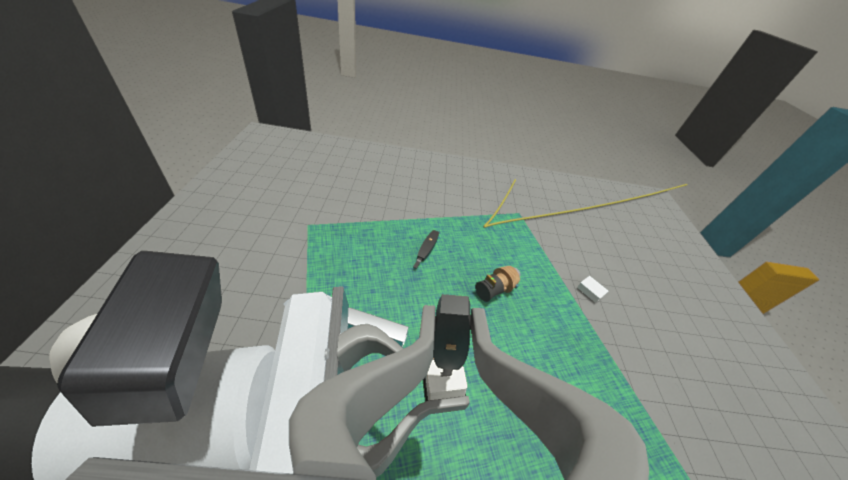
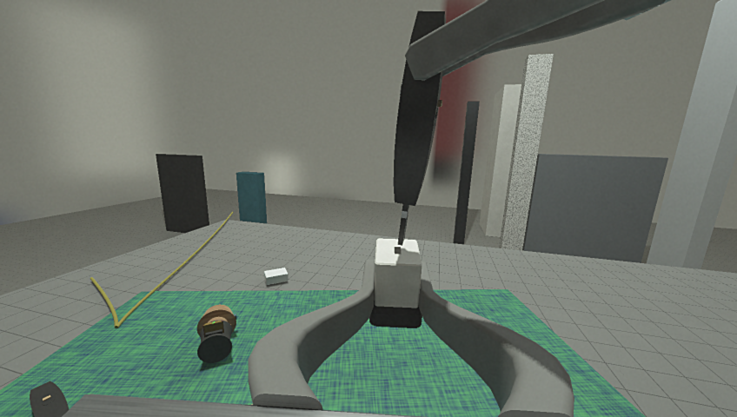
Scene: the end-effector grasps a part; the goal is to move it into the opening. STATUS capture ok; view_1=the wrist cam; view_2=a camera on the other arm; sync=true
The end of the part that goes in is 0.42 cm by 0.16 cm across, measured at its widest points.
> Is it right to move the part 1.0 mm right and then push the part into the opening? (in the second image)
Not yet. That move goes the wrong way. Swing the part's back end 4 deg left, pivoting on its tip. Roll it 13 deg counterclockwise, as seen from its back end. Shift the part 1.0 mm left. Then guide it straight in.
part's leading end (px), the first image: (447, 373)
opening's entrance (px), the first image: (445, 373)
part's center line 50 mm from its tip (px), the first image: (452, 322)
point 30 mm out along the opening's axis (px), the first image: (449, 342)
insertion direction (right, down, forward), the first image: [0.00, 0.70, 0.72]
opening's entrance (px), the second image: (397, 250)
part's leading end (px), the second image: (401, 242)
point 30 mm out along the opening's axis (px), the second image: (402, 157)
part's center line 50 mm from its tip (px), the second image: (424, 69)
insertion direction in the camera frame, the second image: [-0.01, 0.94, 0.35]
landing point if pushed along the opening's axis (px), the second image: (400, 249)
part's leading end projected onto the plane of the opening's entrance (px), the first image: (447, 376)
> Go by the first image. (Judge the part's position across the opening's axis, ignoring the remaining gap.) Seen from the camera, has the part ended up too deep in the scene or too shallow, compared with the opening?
Too shallow
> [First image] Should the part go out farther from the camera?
Yes
